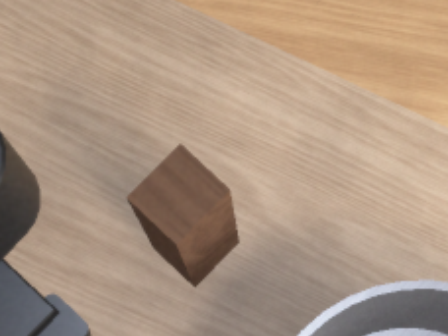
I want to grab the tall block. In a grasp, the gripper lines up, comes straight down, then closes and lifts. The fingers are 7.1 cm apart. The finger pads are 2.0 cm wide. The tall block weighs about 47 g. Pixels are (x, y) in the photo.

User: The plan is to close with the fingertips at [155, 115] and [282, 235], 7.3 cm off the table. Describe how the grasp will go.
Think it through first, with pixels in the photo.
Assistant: Way in: clear.
The fingers overlap it by 3.1 cm from their tips.
Width at the pads: 2.5 cm
Once gripped, the pads press on it head-on.
Weight: about 47 g
Center of mass: [188, 221], 1.4 cm horizontally from the middle of where it's gripped
The pads can hold that.
Answer: It's held firmly, and lifts cleanly.
